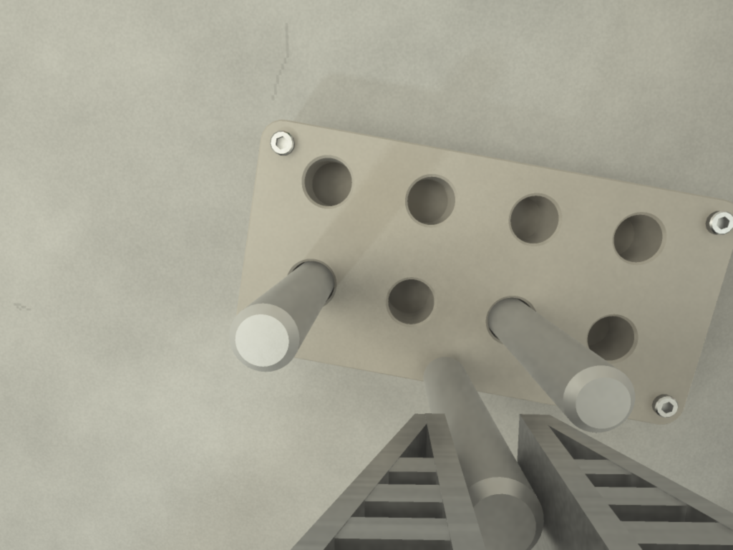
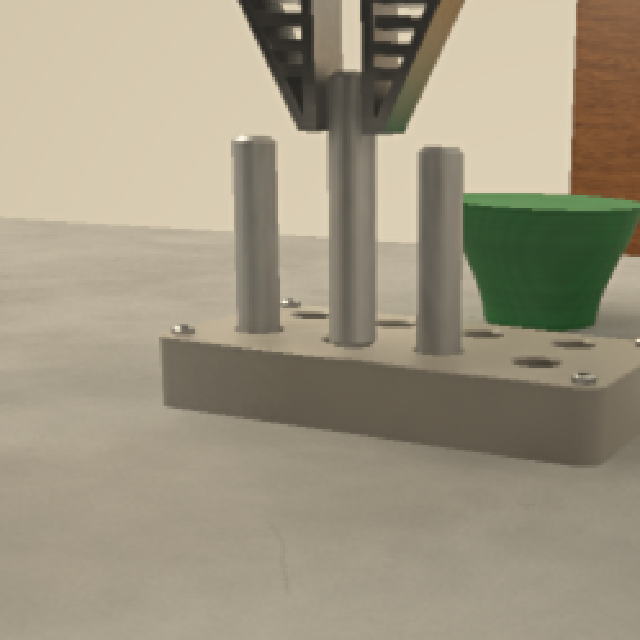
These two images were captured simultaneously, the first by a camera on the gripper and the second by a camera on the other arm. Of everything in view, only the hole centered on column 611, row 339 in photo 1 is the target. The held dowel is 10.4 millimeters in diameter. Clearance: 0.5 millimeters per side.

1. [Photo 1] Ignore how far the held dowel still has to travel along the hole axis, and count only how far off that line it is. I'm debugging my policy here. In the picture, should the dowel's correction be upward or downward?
Upward
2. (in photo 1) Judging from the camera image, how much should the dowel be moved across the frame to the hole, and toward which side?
40.8 mm toward the right
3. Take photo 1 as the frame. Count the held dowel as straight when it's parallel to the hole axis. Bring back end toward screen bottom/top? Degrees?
Toward screen bottom, 5°
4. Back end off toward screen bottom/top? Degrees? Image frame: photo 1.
Toward screen top, 5°
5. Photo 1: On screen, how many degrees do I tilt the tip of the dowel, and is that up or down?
5°, up
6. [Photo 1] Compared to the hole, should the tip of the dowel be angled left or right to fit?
Left.
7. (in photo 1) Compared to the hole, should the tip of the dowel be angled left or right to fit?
Left.
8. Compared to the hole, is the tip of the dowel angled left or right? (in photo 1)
Right.
